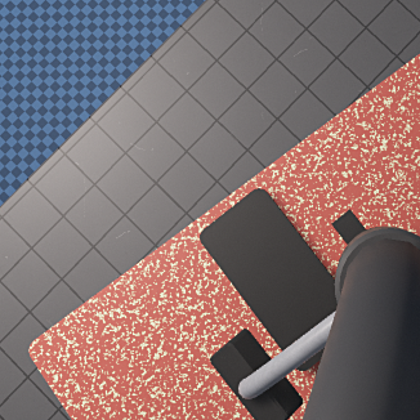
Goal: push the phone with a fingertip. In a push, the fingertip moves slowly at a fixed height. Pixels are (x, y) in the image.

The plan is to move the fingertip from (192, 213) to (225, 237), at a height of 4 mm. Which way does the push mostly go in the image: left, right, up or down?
right

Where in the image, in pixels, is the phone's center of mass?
(280, 277)

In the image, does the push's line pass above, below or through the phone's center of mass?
Through it

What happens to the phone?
It slides along with almost no turn.
